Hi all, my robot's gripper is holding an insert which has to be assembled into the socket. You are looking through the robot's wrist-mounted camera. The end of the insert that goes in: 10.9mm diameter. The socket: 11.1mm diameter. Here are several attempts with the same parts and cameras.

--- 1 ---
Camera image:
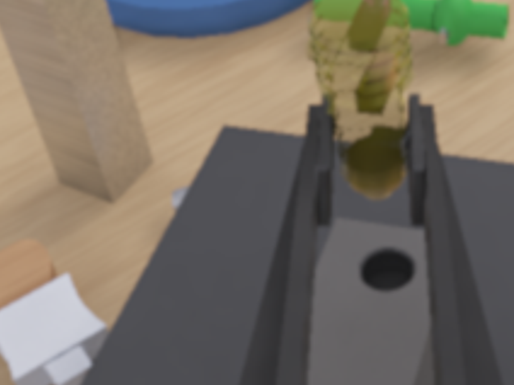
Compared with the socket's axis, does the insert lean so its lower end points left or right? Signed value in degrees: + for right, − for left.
0
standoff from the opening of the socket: 23.2 mm

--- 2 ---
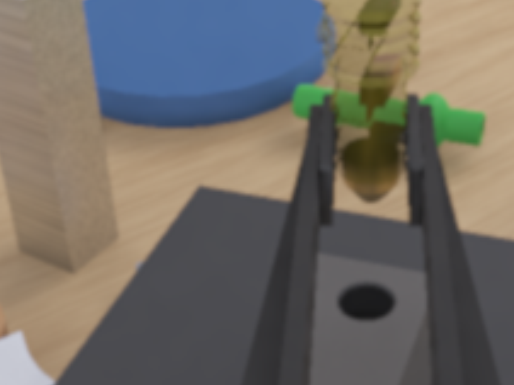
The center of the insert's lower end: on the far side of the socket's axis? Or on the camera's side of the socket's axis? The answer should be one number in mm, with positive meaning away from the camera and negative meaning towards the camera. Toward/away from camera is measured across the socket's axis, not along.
1.8
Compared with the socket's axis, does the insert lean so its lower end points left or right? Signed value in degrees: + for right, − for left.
0
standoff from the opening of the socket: 24.9 mm

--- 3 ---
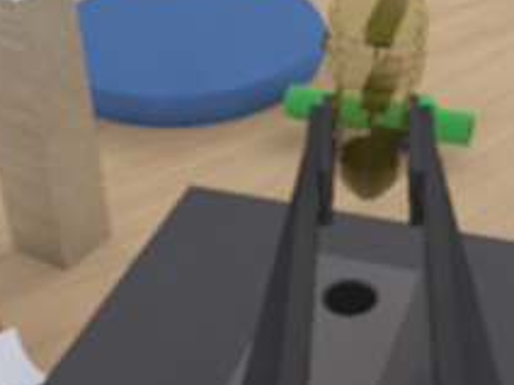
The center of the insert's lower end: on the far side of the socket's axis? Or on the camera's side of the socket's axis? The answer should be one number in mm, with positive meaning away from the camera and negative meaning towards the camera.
-1.0
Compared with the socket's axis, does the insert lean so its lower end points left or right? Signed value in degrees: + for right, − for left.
-3
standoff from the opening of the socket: 27.2 mm

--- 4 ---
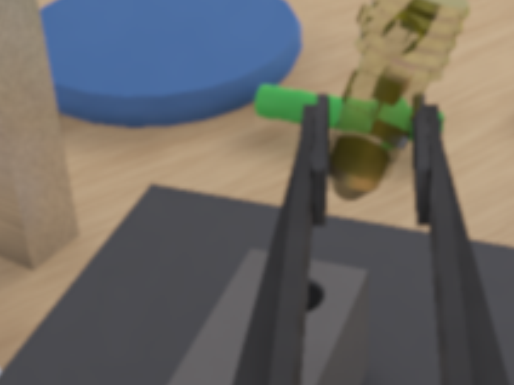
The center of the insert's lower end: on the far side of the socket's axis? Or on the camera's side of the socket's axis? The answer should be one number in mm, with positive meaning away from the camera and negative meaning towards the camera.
-6.4
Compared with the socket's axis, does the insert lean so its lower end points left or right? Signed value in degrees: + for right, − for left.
-20
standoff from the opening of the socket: 30.0 mm

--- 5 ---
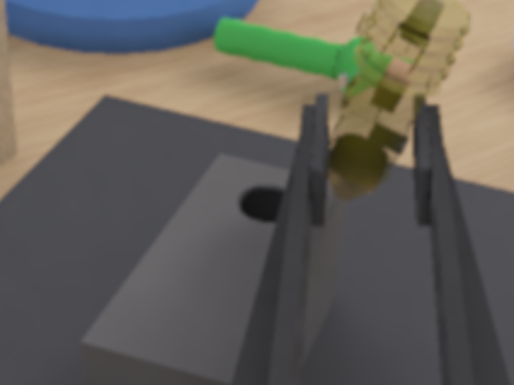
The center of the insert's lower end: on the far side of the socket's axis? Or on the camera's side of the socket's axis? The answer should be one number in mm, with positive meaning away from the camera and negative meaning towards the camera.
3.0
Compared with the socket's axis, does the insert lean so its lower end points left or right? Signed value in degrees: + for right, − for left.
-15
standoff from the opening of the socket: 1.9 mm

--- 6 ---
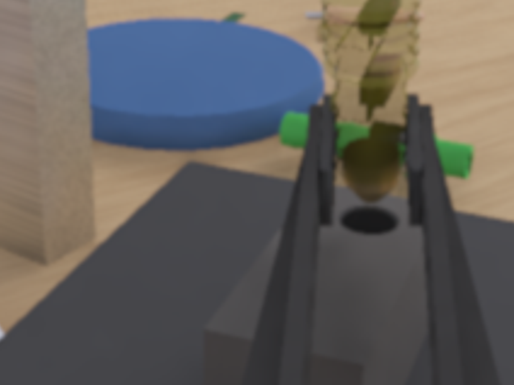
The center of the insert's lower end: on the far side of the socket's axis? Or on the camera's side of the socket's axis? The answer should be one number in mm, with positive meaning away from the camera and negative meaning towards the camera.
-1.6
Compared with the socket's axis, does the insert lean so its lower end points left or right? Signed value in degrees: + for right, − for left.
3
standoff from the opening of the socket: 6.0 mm

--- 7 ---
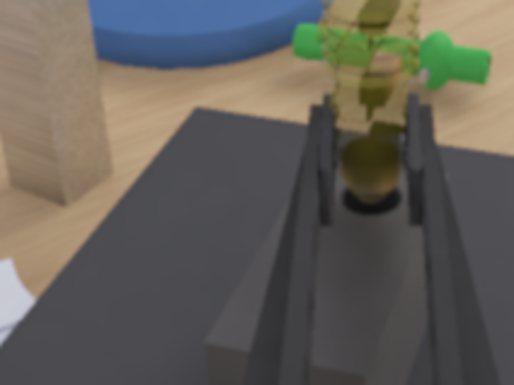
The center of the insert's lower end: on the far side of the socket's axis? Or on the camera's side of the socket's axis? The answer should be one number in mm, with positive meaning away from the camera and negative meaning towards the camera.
0.0
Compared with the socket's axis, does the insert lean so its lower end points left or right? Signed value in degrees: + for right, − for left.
0
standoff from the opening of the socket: 0.2 mm
